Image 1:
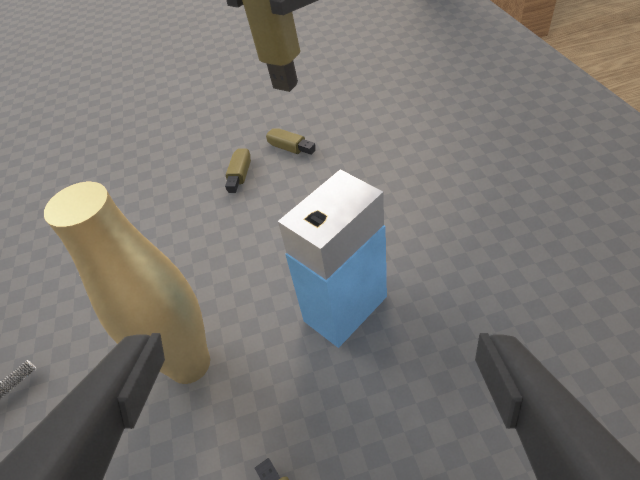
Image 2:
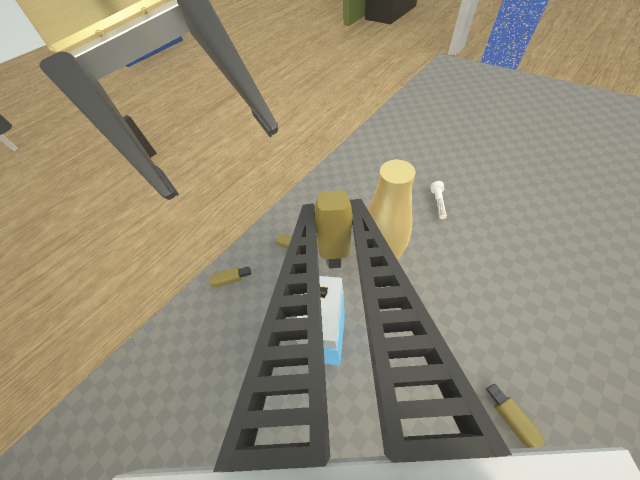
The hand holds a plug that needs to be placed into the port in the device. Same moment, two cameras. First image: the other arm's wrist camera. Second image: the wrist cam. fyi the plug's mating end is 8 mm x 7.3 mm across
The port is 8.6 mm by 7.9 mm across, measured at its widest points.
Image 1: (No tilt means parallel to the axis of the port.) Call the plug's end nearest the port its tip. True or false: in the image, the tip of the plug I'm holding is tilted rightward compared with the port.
True
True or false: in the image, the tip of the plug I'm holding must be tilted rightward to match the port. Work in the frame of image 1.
False
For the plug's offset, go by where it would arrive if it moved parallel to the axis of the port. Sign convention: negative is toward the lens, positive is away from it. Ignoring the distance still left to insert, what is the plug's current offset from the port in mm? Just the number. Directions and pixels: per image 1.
14.9
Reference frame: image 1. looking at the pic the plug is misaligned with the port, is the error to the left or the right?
to the left
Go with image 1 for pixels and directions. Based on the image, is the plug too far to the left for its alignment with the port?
Yes
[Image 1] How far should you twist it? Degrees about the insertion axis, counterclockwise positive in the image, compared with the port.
-11
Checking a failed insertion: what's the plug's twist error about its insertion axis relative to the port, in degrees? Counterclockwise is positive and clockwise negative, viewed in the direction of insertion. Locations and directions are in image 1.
11°
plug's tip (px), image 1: (286, 85)
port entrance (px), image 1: (316, 218)
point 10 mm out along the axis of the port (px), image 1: (313, 202)
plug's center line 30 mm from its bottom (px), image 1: (267, 6)
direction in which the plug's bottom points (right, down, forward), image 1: [0.16, 0.64, 0.75]
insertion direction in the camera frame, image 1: [0.12, 0.65, 0.75]
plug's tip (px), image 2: (334, 261)
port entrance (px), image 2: (321, 292)
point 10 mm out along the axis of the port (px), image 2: (319, 286)
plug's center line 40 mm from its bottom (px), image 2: (333, 206)
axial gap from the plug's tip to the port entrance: 59.8 mm
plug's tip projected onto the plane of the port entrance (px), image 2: (338, 304)
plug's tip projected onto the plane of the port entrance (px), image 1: (307, 196)
